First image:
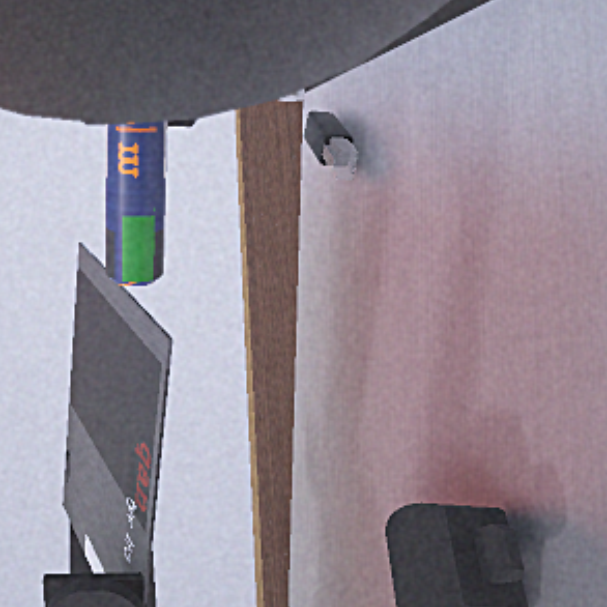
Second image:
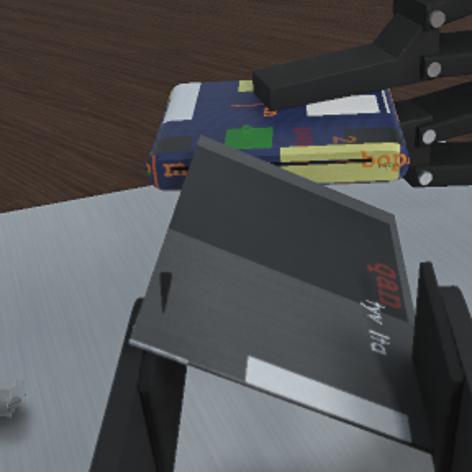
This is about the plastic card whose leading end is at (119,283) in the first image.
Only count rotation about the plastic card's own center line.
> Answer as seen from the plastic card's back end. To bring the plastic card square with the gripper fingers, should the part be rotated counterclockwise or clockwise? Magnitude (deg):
Counterclockwise, 26°

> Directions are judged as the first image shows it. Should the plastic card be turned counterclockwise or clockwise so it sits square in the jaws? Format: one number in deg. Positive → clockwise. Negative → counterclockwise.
+26

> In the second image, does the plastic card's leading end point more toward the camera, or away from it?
Away
